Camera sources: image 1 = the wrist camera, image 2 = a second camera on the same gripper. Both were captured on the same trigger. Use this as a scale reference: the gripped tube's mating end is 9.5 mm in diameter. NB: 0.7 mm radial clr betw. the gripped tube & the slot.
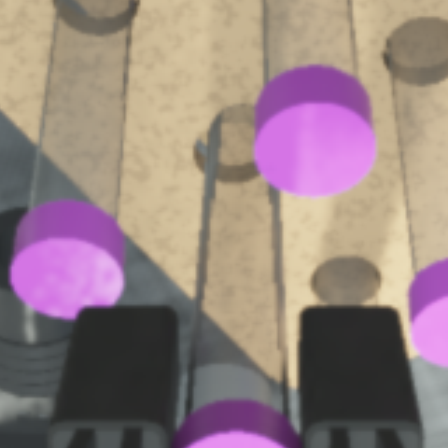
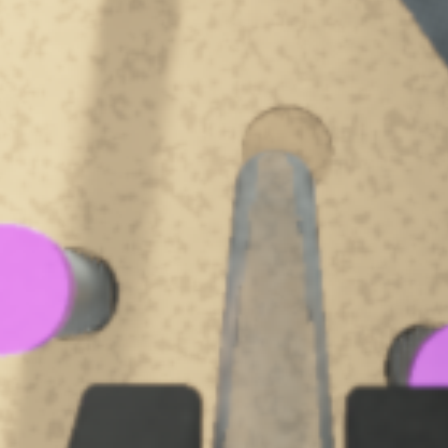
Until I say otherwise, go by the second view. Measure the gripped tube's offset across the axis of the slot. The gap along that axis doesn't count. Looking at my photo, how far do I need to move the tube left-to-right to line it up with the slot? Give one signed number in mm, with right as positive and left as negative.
+1.5 mm

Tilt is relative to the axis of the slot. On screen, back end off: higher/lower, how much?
Lower, 20°

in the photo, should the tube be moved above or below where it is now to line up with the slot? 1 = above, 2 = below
1

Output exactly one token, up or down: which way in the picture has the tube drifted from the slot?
down

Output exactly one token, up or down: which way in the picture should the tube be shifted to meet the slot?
up
